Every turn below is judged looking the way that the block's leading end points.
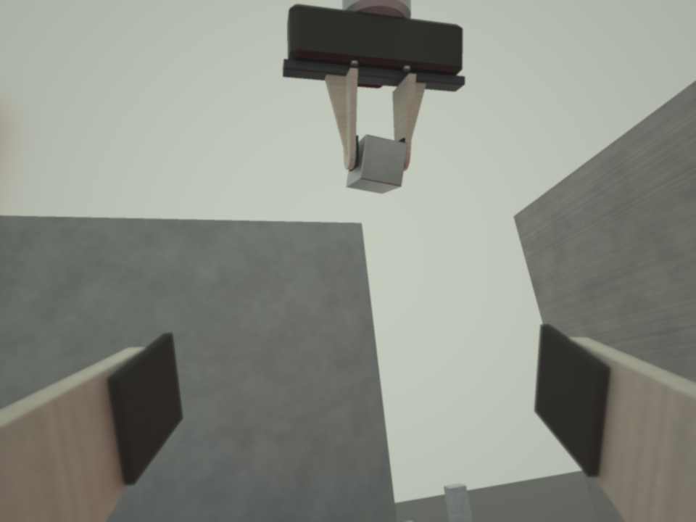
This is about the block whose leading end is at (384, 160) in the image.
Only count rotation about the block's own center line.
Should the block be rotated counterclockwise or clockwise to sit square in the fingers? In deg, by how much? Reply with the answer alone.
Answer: 9° clockwise
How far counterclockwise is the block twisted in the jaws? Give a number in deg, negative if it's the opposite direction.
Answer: 9
